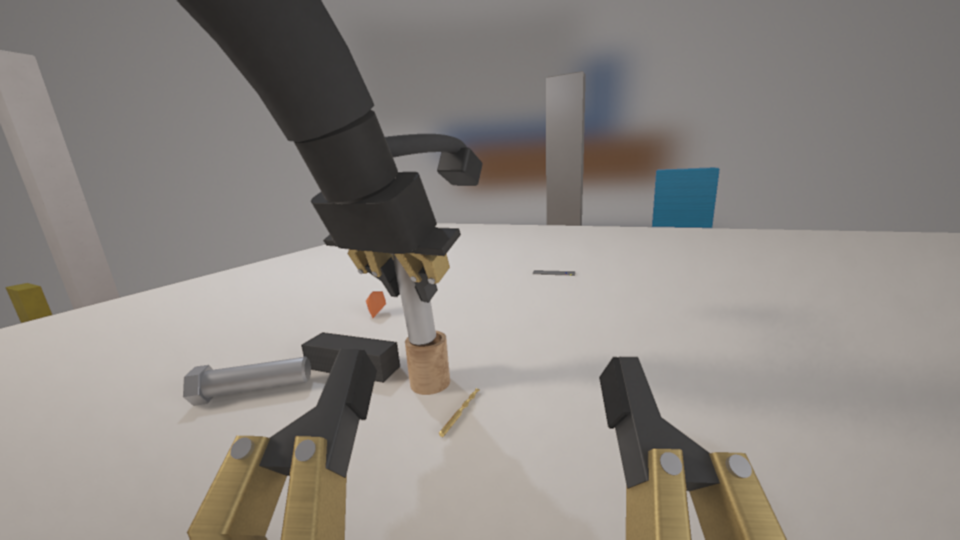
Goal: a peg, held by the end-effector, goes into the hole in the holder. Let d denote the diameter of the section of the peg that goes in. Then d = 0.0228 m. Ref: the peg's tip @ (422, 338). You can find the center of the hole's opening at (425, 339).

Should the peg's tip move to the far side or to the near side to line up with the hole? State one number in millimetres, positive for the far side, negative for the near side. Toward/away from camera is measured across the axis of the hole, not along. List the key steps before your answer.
Tip at (422, 338), hole at (425, 339)
Gap along the axis ≈ 2.1 mm
Pushed straight in, it lands at (423, 341)
Its miss has a component of 1.6 px to the near side
Scale that way ≈ 0.54 px/mm
Offset = 1.6 / 0.54 = 3.0 mm
Final answer: +3.0
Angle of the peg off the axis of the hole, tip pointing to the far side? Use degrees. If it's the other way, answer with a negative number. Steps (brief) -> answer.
If it were straight, the peg would be seen about 64° from end-on
It's seen about 60° from end-on
Its top leans 64 - 60 = 4° to the near side, so its tip points to the far side
Final answer: +4
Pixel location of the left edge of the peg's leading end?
(411, 340)
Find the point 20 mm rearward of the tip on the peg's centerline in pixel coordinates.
(419, 317)
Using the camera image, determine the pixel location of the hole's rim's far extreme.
(424, 332)
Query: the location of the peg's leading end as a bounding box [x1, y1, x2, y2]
[411, 332, 434, 345]
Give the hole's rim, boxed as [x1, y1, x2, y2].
[409, 331, 441, 346]
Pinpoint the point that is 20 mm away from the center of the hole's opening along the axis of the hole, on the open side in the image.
(423, 317)
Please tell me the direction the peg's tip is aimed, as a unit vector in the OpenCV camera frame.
[0.09, 0.93, 0.36]
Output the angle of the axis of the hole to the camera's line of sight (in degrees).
64
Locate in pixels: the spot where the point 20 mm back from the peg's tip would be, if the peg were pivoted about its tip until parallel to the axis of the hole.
(420, 316)
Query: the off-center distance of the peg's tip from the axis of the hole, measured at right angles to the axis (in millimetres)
3.8
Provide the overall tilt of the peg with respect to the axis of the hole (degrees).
6
